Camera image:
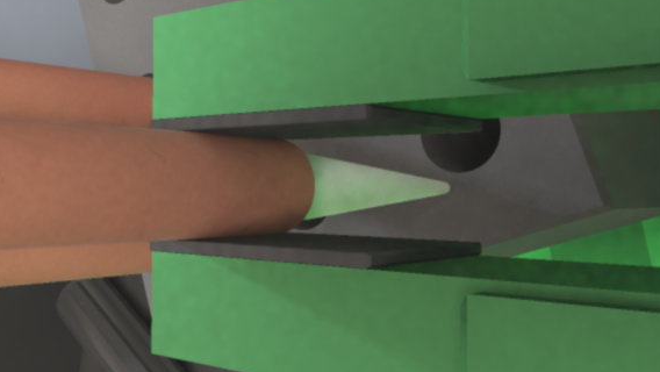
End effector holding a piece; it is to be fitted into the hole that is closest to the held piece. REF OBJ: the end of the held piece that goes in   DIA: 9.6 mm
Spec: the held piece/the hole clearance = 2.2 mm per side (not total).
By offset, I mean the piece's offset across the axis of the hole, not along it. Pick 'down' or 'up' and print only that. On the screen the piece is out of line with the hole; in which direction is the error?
down
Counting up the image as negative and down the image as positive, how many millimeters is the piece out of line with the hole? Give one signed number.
+9.6 mm
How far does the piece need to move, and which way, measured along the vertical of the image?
9.6 mm toward the top
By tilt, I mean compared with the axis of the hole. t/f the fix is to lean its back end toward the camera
false
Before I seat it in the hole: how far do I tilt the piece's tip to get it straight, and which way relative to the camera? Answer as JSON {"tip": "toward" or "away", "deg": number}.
{"tip": "toward", "deg": 2}
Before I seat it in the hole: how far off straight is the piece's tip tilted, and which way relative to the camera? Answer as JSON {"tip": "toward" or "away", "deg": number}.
{"tip": "away", "deg": 2}
